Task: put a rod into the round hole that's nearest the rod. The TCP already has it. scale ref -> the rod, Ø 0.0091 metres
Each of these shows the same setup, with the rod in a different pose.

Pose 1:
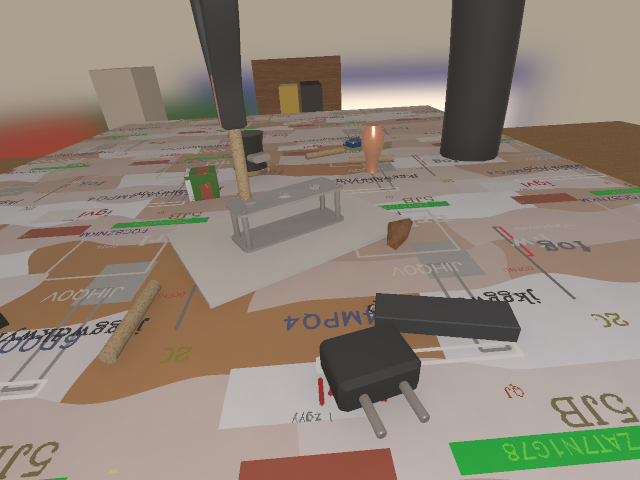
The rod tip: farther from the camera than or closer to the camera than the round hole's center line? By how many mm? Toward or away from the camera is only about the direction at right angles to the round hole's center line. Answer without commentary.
Closer, 0.4 mm

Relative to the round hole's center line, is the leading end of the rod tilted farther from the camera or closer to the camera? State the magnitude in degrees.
0.0 degrees

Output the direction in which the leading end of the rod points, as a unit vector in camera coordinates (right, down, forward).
[0.05, 0.87, 0.50]

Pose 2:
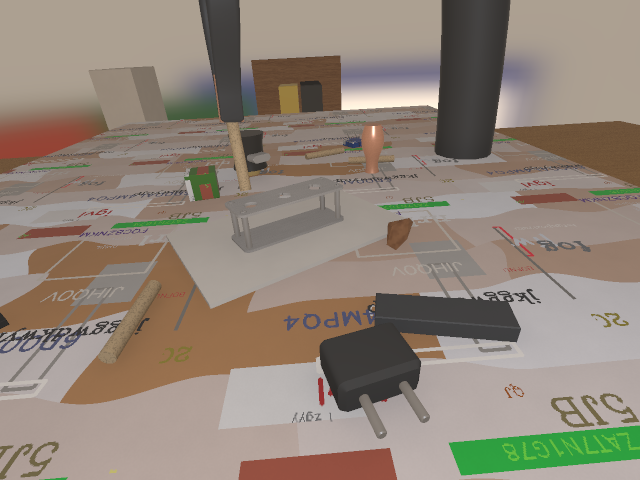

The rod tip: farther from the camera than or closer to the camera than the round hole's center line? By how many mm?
Farther, 10.5 mm

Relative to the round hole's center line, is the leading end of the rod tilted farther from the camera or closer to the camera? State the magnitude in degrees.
Closer, 18.6 degrees

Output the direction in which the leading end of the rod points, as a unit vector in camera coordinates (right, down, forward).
[0.16, 0.97, 0.21]

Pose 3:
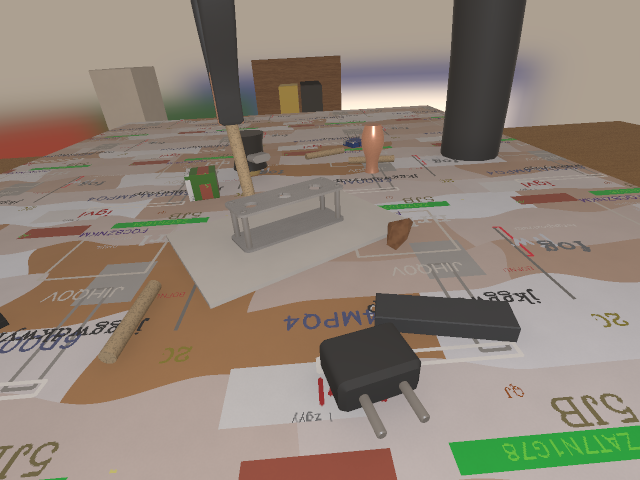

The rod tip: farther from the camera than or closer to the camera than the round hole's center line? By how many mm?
Closer, 0.2 mm

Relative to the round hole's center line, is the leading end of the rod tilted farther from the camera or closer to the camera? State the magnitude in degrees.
Closer, 9.8 degrees

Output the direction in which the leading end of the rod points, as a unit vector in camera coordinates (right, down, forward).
[0.17, 0.92, 0.36]

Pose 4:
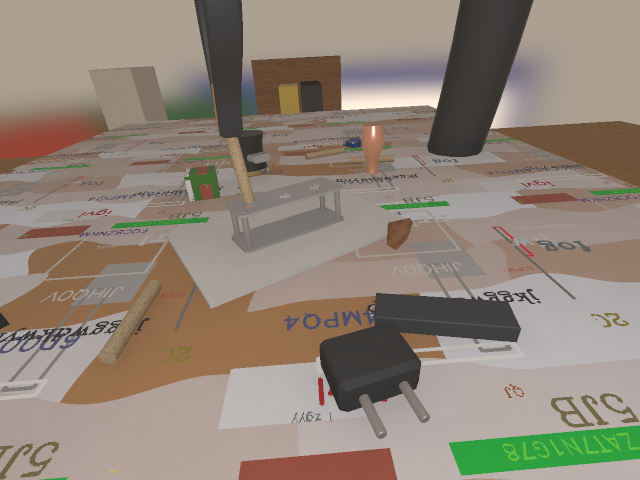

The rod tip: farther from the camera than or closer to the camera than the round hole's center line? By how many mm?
Farther, 2.0 mm

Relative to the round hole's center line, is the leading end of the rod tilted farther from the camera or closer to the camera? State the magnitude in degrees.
Closer, 17.0 degrees

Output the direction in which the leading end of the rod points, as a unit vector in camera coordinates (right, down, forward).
[0.22, 0.94, 0.25]

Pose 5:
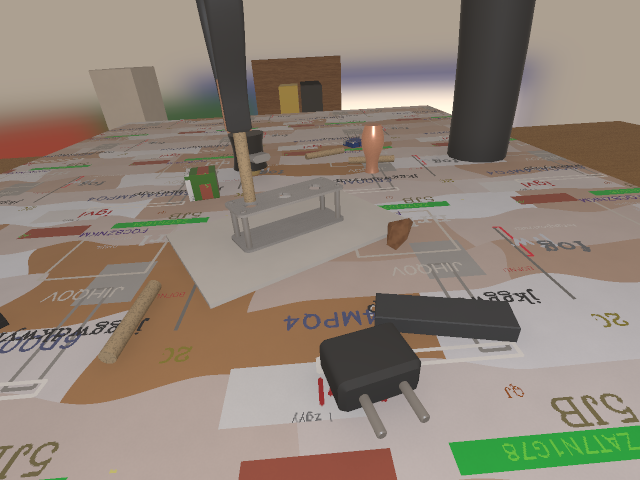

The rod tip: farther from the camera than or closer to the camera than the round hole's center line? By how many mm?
0.0 mm

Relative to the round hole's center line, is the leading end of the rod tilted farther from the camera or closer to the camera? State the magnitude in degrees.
0.0 degrees

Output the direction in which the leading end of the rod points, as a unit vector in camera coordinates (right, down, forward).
[0.05, 0.87, 0.50]
